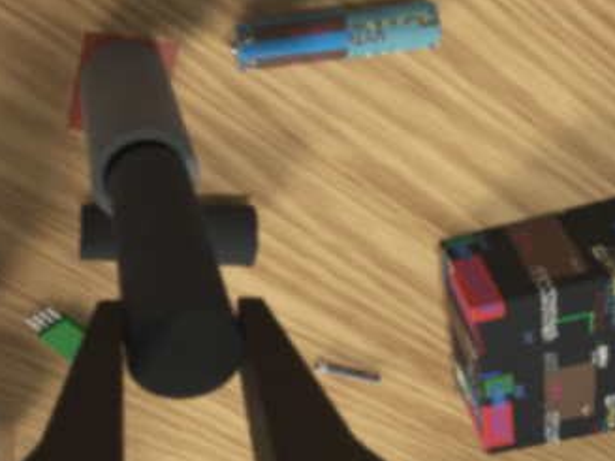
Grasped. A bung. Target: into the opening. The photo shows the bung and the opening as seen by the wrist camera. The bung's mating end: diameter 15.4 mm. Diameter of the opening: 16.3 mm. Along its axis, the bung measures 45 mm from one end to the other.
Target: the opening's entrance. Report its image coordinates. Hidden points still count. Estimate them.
[144, 177]
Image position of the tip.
[149, 182]
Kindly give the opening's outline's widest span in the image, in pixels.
86 px
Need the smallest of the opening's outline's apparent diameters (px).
75 px
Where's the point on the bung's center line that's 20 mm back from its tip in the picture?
[163, 248]
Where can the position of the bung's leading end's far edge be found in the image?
[156, 215]
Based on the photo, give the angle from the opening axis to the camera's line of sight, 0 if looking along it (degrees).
28 degrees
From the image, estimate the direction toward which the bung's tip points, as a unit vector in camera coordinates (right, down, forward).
[-0.04, -0.54, 0.84]
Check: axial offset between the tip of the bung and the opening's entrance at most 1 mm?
No
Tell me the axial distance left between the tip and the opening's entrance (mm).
9.7 mm
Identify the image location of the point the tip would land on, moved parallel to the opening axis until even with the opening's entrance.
[144, 158]
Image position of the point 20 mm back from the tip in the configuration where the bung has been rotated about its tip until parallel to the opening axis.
[163, 242]
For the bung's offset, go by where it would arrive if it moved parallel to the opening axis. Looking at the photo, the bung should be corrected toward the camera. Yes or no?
No
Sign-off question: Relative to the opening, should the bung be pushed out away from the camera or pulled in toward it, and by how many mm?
Out away from the camera, 4.0 mm
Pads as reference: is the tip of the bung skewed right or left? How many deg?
Left, 4 degrees
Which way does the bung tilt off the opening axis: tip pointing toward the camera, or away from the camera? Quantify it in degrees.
Toward, 3 degrees
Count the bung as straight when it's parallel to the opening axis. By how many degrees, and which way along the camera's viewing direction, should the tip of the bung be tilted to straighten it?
3° away from the camera
